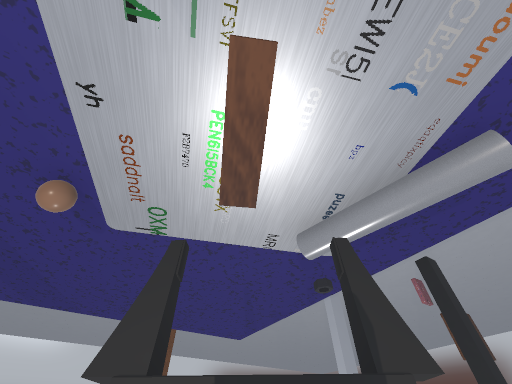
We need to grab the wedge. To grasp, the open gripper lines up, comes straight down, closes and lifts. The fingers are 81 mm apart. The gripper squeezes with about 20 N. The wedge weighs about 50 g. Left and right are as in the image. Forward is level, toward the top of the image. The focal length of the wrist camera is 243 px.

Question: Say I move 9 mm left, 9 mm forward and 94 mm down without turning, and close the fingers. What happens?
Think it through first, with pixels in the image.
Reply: Open fingertips: (196, 138) and (295, 136)
Their height above the table: 8 mm
Way in: clear.
The fingers overlap it by 23 mm from their tips.
Width at the pads: 31 mm
Once gripped, the pads press on it about 10° from head-on.
Weight: about 50 g
Center of mass: (242, 146), 4 mm horizontally from the middle of where it's gripped
The pads can hold that.
Answer: It's held firmly, and lifts cleanly.

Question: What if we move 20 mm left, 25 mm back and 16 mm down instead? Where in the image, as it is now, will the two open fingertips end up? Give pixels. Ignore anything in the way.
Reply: (170, 243) and (289, 241)

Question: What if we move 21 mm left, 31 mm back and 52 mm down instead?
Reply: (181, 210) and (282, 208)

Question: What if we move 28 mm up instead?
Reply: (176, 291) and (343, 289)

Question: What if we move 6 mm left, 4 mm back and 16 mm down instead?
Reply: (184, 224) and (314, 222)

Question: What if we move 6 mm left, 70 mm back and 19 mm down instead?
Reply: (201, 271) and (299, 269)

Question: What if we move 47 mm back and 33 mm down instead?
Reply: (207, 240) and (308, 239)

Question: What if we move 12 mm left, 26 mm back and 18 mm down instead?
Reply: (183, 243) and (300, 241)
